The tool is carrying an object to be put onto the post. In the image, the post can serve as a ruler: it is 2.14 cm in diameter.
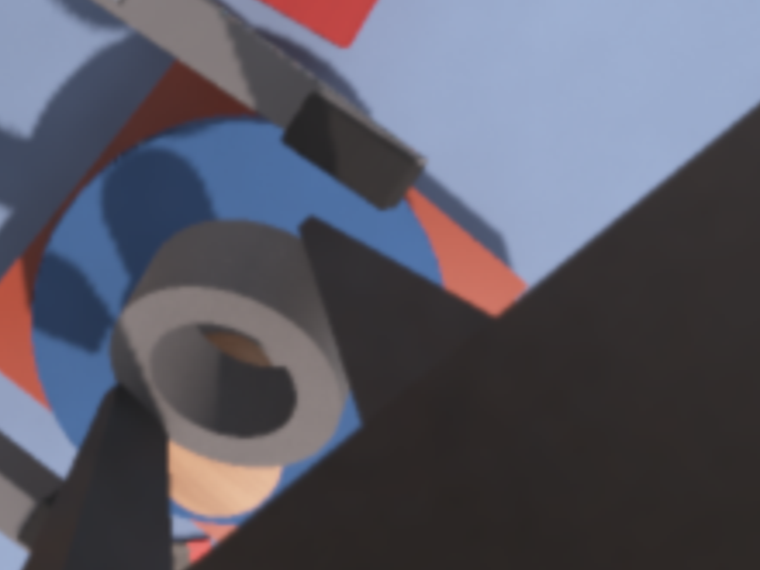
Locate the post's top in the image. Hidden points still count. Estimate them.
(218,456)
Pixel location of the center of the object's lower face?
(255,311)
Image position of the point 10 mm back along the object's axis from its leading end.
(235,354)
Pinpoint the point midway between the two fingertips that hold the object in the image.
(230,330)
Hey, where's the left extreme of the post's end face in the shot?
(154,457)
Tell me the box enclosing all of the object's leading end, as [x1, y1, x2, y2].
[148, 218, 368, 396]
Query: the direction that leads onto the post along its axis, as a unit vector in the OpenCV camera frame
[0.06, -0.24, 0.97]
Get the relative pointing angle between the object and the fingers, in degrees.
32
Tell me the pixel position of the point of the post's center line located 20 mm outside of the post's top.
(216,501)
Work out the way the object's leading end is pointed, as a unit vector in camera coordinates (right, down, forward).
[0.35, -0.65, 0.68]
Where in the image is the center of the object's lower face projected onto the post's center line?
(217,477)
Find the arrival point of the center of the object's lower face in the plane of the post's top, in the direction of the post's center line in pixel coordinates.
(254,298)
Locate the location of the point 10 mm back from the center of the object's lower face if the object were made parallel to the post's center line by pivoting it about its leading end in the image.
(256,326)
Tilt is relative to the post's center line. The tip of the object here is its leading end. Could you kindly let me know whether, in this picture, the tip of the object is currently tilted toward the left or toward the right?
The tip is tilted toward the right.
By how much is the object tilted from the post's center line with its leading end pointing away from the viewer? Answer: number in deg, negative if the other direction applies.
-29
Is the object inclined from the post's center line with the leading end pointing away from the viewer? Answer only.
No
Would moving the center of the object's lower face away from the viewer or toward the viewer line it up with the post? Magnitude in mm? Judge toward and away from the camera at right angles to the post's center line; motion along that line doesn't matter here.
27 mm away
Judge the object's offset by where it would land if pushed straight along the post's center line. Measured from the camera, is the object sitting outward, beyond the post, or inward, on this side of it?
Inward
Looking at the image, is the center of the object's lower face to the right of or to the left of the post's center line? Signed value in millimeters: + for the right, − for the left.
6
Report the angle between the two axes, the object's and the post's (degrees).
34
